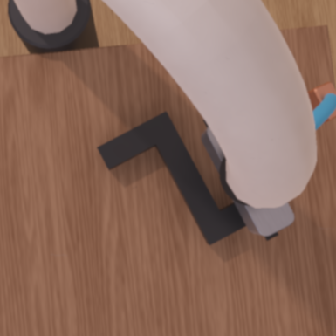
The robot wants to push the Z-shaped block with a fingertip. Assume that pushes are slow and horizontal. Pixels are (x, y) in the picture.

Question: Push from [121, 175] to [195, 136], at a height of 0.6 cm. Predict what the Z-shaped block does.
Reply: It slides, and turns clockwise by about 25° (seen from above).

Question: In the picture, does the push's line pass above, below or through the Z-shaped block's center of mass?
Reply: Above it

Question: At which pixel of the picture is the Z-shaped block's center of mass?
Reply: [186, 178]
